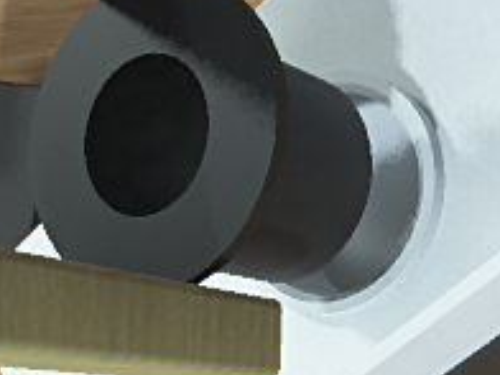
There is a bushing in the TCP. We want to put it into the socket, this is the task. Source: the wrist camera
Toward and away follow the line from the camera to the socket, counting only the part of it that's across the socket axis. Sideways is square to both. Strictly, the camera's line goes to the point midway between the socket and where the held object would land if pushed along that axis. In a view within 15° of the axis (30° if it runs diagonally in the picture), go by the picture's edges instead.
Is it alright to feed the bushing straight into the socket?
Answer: Yes. It's lined up and straight, so guide it straight in.
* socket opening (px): (326, 193)
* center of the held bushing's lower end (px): (282, 179)
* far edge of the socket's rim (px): (249, 169)
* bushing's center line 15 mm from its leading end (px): (205, 154)
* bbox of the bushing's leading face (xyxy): [201, 75, 371, 282]
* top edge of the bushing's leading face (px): (314, 77)
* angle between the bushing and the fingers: 0 degrees
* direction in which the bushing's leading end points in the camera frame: [0.59, -0.02, 0.81]
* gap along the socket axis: 1.0 cm
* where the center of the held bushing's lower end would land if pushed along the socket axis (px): (327, 193)
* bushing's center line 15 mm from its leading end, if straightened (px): (205, 154)
